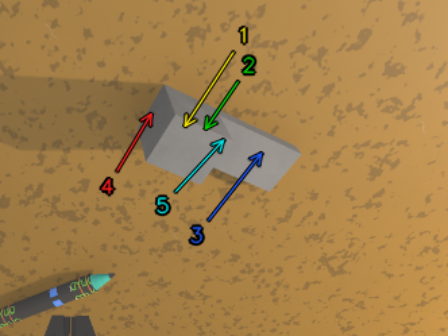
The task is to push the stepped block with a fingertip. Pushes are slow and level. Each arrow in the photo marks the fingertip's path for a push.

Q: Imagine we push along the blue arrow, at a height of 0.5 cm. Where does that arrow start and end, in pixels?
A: From [208, 220] to [261, 153]

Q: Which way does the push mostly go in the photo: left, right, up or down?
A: up

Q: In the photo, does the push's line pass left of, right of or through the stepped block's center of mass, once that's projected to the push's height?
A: Right of it

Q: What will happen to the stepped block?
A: It slides, and turns counterclockwise by about 20° (seen from above).
